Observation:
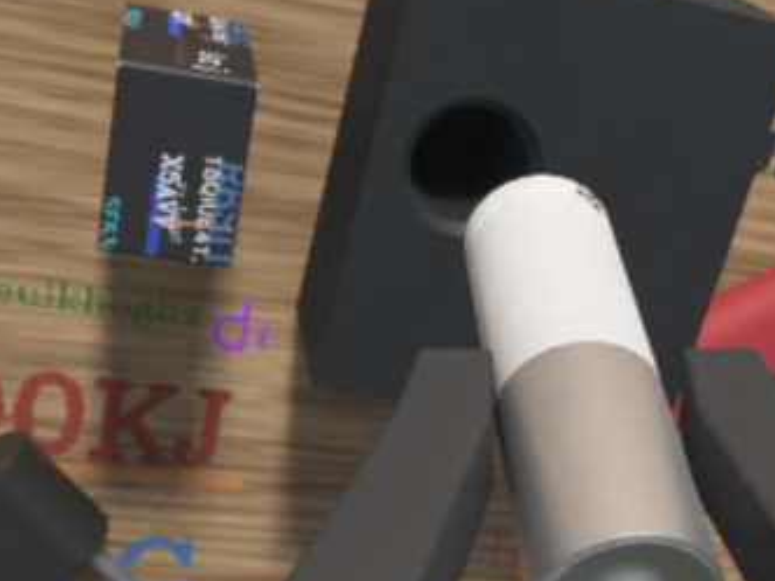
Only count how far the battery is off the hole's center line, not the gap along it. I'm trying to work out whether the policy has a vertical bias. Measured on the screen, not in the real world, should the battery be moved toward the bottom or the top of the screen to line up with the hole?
Bottom
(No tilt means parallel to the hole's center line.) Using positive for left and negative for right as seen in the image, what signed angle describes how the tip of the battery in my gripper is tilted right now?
-5°
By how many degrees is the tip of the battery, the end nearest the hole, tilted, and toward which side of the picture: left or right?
5° to the right
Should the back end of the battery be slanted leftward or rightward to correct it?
It should be slanted rightward.
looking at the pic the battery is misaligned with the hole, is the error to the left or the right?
to the left
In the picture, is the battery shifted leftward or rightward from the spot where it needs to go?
It's shifted leftward.
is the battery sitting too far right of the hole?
no
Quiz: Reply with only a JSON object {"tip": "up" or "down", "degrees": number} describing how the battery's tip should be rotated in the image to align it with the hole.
{"tip": "down", "degrees": 13}
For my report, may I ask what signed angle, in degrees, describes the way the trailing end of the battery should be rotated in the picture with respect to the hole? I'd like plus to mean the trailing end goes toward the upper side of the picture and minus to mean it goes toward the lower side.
+13°
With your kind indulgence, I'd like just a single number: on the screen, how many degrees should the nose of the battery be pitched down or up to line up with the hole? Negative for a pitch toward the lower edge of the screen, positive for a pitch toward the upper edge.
-13°
